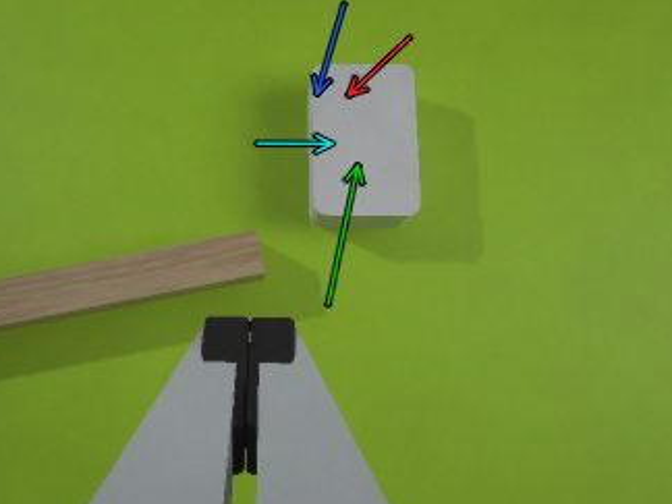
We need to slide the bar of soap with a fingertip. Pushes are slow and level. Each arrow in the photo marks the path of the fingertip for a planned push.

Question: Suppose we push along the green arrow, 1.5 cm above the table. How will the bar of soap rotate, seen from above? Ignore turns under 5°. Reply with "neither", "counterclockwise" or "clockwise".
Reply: neither
